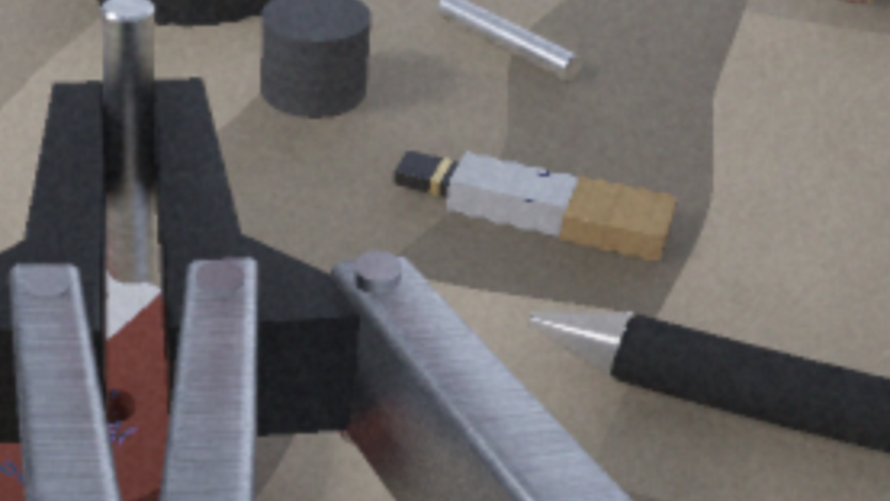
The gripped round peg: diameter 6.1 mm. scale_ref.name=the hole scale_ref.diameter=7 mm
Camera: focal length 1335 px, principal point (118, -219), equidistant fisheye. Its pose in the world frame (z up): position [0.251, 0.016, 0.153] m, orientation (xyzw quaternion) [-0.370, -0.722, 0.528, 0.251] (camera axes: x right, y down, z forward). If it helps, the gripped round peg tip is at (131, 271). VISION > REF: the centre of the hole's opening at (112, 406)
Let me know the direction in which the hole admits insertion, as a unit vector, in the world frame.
[0.00, 0.00, -1.00]

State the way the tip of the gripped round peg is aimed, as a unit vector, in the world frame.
[0.01, -0.01, -1.00]

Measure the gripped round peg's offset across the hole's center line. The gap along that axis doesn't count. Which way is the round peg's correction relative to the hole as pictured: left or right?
Left

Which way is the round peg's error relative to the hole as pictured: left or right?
Right

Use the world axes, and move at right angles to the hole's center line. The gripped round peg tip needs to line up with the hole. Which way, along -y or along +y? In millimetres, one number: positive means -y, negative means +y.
3

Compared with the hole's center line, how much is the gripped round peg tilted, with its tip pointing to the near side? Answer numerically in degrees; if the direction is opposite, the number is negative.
0
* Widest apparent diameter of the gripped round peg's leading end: 47 px
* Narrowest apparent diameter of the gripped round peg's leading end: 29 px
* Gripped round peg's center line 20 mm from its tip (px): (129, 146)
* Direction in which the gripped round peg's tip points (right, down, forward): [0.02, 0.95, 0.32]
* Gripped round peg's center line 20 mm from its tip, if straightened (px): (128, 146)
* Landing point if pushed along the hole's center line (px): (136, 405)
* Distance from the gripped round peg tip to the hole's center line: 3 mm
